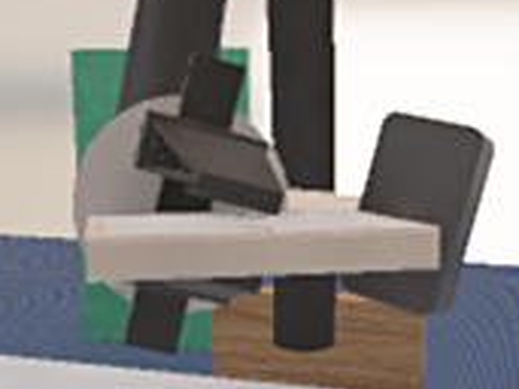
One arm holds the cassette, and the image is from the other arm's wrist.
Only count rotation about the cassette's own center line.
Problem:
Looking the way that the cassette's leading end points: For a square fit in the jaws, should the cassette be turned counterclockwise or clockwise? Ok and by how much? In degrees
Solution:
15 degrees counterclockwise

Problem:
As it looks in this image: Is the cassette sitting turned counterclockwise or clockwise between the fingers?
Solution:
counterclockwise

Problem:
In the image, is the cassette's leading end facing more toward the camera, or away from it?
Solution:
toward
